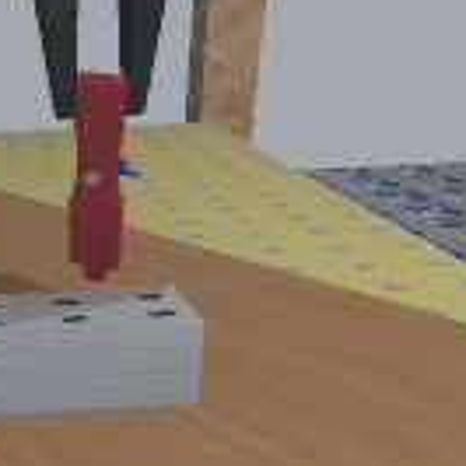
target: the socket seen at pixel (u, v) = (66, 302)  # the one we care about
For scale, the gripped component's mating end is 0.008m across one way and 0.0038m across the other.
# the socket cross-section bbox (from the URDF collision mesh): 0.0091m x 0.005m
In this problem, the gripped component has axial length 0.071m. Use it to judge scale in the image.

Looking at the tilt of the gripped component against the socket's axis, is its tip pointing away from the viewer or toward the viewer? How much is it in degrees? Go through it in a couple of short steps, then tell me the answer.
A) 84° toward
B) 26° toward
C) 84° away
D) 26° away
If it were straight, the gripped component would be seen about 73° from end-on
It's seen about 47° from end-on
Its back end leans 73 - 47 = 26° toward the viewer, so its tip points away from the viewer
=> D
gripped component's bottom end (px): x=94, y=276
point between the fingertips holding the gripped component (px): x=99, y=117
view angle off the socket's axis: 71°
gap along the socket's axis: 8.2 mm
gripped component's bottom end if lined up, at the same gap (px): x=66, y=278
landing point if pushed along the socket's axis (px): x=93, y=300
